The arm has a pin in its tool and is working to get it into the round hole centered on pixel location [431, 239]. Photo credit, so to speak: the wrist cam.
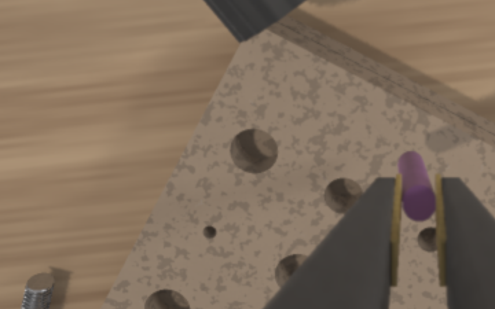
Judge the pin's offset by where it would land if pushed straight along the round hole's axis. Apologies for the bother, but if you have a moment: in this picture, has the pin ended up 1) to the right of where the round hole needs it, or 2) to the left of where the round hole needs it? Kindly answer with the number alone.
2

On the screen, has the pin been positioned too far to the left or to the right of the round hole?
It has been positioned too far to the left.

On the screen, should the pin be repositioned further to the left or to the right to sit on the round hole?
It should be repositioned further to the right.

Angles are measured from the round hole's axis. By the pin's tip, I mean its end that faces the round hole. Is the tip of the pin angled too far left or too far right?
Too far left

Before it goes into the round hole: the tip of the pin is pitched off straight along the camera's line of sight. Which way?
Away from the lens

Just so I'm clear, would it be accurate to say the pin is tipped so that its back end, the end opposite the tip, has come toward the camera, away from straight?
Yes

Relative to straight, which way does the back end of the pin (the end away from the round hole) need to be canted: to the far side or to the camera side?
Far side

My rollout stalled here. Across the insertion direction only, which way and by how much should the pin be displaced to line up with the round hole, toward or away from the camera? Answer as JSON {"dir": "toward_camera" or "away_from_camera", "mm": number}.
{"dir": "away_from_camera", "mm": 23.5}

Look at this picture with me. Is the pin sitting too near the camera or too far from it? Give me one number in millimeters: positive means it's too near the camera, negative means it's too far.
+23.5 mm
